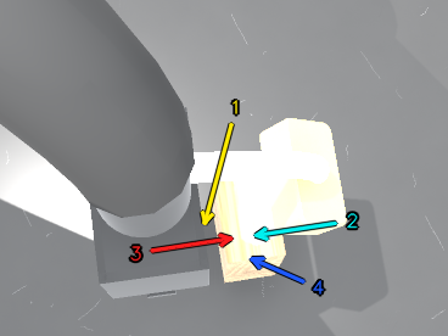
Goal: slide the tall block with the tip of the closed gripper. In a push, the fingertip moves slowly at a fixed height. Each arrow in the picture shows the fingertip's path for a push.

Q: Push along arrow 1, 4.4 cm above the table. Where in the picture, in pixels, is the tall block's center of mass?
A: (245, 227)

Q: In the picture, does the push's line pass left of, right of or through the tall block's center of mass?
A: Left of it

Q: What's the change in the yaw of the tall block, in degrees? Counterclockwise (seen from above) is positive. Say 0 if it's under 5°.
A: 51
